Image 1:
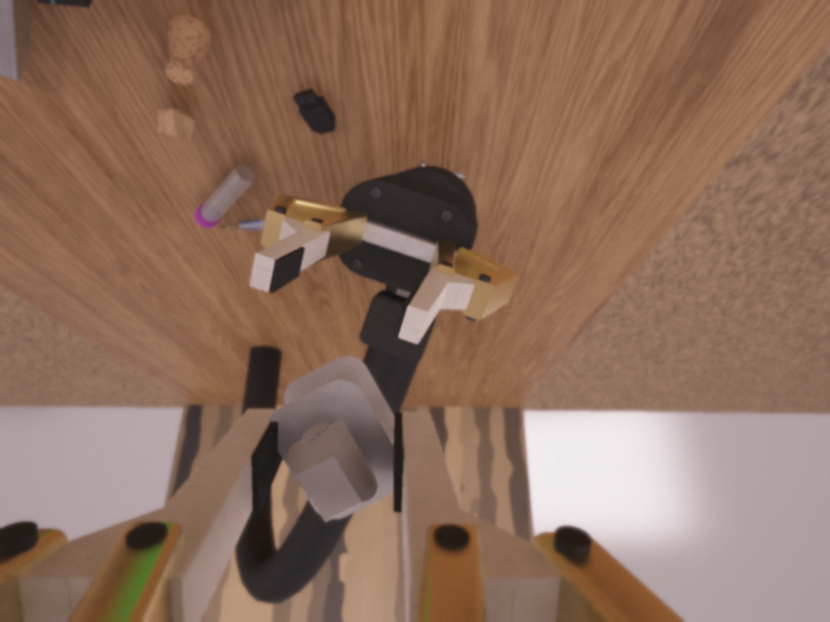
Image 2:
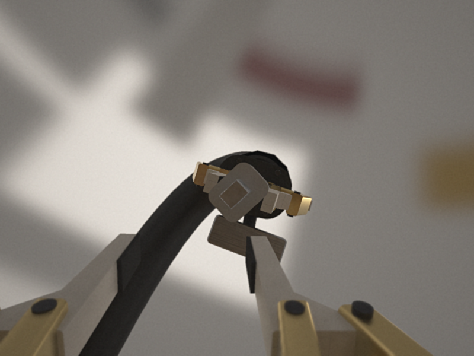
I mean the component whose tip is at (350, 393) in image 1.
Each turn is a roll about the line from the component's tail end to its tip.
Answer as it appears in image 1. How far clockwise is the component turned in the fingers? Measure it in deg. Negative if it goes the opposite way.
-30
